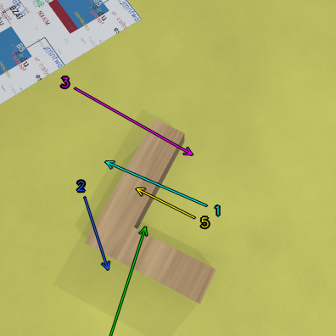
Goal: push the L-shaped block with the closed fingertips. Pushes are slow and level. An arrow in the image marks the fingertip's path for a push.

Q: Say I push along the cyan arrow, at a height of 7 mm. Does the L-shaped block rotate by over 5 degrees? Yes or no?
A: Yes
